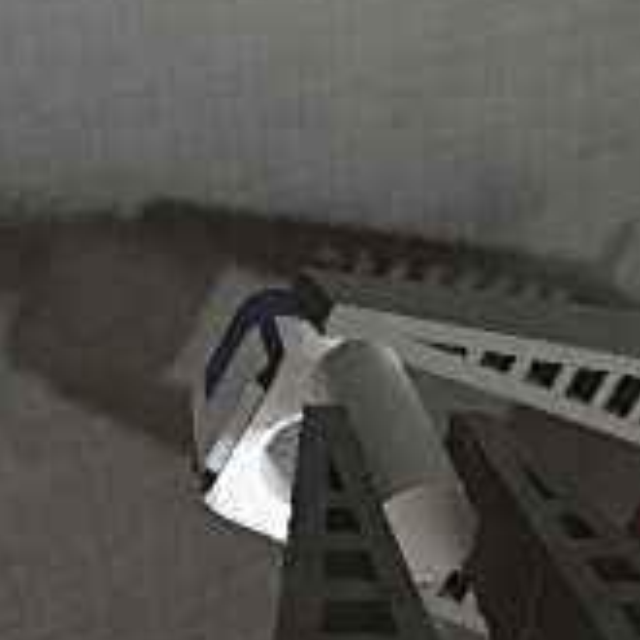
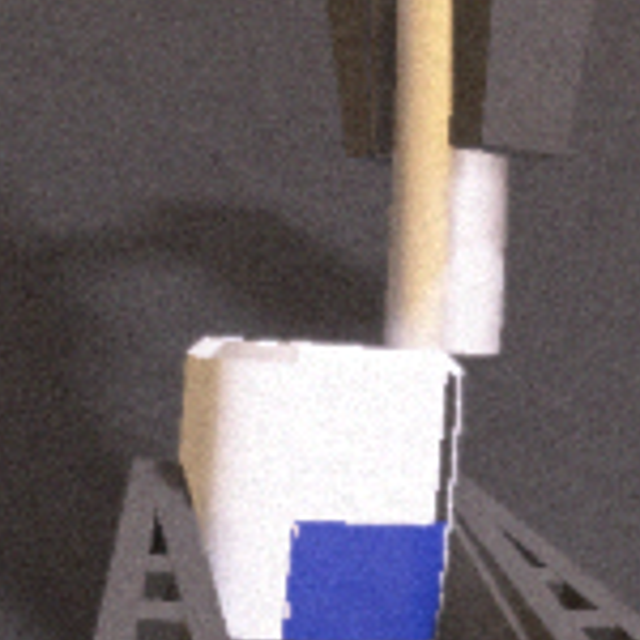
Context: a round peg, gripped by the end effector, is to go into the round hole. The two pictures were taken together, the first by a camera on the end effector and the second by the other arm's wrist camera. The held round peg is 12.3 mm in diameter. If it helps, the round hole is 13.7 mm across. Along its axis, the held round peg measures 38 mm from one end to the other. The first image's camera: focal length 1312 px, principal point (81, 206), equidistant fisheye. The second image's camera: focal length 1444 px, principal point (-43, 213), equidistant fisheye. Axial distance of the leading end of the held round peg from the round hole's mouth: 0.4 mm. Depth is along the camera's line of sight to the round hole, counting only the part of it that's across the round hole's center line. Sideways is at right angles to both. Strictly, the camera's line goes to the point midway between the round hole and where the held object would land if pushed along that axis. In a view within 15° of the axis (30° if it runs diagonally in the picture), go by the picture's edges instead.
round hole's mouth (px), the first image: (309, 467)
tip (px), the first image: (356, 381)
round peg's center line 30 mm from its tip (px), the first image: (406, 496)
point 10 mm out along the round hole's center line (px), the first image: (319, 503)
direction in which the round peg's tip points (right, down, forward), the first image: [0.00, -0.31, 0.95]
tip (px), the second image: (441, 349)
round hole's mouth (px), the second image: (315, 345)
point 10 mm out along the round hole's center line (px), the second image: (321, 248)
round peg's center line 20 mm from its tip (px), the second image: (450, 158)
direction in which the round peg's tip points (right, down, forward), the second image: [-0.06, 1.00, -0.03]
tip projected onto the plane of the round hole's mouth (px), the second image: (440, 352)
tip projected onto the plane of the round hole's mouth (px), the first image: (356, 380)
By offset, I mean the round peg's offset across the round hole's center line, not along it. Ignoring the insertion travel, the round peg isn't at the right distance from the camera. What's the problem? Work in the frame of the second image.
It's too far from the camera.
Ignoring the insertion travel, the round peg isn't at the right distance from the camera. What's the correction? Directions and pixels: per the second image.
Bring it closer to the camera.
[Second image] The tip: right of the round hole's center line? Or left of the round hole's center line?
right
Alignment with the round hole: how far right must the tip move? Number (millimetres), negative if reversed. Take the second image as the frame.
-13.2
